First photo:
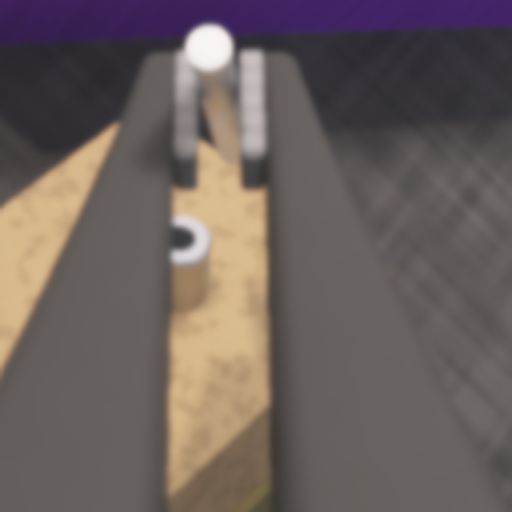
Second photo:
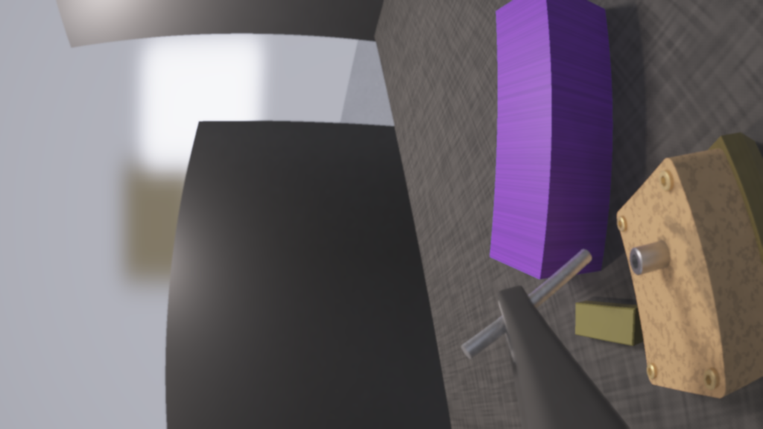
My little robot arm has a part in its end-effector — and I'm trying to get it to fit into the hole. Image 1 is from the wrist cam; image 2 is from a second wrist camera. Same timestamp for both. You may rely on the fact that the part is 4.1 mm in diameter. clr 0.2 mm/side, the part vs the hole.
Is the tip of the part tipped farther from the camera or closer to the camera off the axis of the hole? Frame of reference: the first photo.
farther
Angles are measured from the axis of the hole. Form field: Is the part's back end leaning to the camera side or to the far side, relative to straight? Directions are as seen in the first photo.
The back end leans 31° to the camera side.
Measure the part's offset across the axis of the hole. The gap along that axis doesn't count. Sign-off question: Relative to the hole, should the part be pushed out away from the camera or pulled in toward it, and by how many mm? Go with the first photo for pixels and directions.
In toward the camera, 0.7 mm
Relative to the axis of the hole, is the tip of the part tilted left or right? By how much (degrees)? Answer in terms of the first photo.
5° right
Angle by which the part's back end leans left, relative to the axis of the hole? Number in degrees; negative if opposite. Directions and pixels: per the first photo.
5
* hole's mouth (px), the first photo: (179, 238)
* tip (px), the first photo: (234, 149)
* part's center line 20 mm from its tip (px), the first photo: (224, 110)
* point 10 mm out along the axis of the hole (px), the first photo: (181, 188)
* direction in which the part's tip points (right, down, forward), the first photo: [0.06, 0.24, 0.97]
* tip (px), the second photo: (586, 255)
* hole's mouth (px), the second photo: (634, 261)
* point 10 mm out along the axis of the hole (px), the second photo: (606, 269)
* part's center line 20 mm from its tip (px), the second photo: (538, 296)
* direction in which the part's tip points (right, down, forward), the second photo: [0.85, -0.48, 0.22]
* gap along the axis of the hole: 17.0 mm
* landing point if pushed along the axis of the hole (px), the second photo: (636, 243)
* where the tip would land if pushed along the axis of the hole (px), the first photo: (227, 236)
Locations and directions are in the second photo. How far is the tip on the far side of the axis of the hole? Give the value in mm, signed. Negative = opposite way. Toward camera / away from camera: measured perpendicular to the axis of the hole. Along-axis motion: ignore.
-3.8
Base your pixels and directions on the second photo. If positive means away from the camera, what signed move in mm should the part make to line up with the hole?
+3.8 mm
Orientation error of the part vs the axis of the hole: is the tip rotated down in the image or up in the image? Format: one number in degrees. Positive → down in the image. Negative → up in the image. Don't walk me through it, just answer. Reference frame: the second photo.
-24
